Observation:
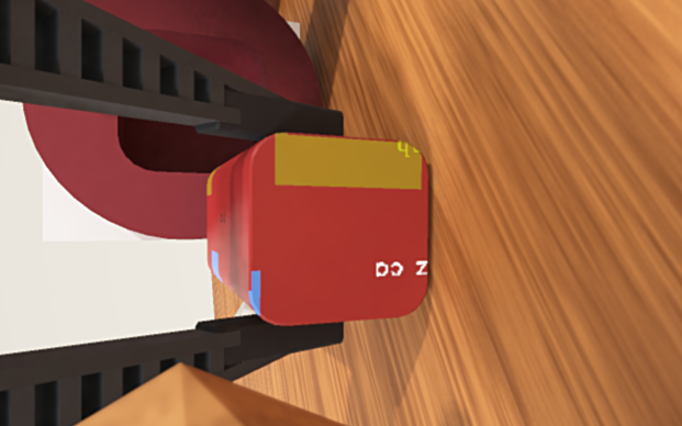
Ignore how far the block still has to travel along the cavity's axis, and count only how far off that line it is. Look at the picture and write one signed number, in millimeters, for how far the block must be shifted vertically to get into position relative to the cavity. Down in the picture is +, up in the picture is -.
-38.5 mm

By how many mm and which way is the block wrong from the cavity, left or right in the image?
21.1 mm right

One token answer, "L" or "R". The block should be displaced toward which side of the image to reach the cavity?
L

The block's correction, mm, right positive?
-21.1 mm
